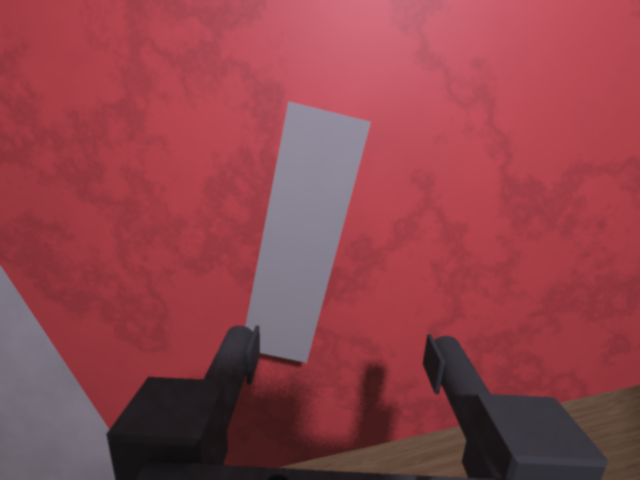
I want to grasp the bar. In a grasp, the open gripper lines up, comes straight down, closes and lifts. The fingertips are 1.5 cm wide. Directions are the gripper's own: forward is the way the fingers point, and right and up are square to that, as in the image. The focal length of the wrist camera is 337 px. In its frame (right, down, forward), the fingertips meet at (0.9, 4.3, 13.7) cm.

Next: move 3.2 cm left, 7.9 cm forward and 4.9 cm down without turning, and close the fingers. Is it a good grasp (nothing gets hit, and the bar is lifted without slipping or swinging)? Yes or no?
Yes
